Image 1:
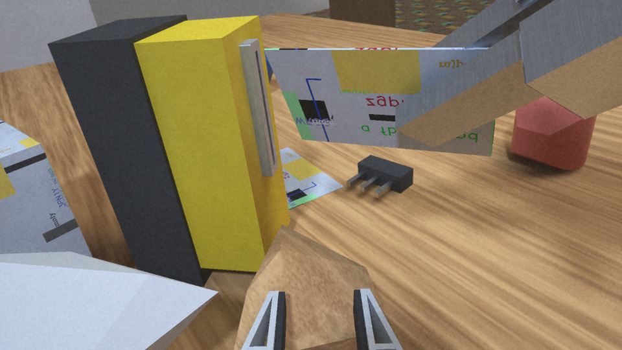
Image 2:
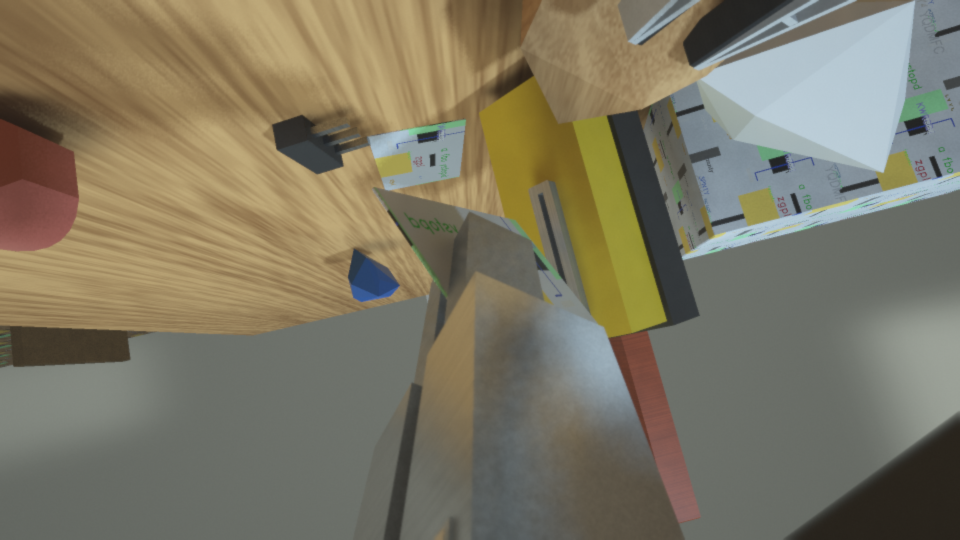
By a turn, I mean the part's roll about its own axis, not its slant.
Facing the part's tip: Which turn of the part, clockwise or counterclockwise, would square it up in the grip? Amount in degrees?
Clockwise, 12°
